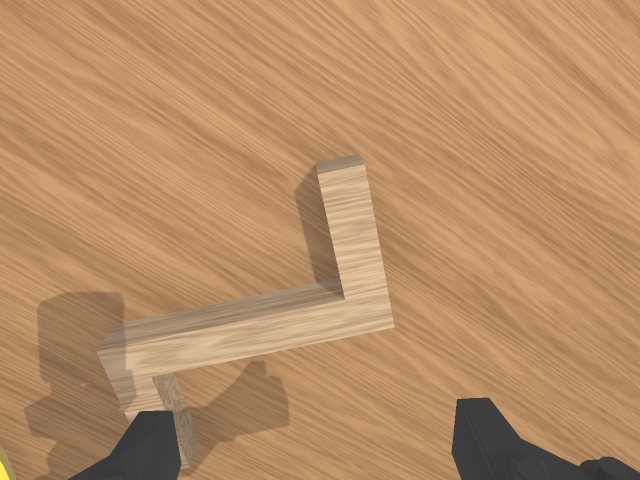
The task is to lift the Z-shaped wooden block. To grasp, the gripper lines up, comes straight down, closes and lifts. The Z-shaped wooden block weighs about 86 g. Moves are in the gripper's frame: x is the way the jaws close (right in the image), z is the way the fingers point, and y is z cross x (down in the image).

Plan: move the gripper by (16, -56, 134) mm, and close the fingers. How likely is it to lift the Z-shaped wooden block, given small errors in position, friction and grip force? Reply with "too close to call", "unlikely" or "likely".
unlikely

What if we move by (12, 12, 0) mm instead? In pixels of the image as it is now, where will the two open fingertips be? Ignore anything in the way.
(233, 475) and (497, 464)

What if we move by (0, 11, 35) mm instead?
(210, 380) and (417, 372)

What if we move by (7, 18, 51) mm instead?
(241, 365) and (425, 358)

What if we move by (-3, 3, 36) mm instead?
(197, 356) and (406, 348)

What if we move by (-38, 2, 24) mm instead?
(64, 383) and (294, 374)
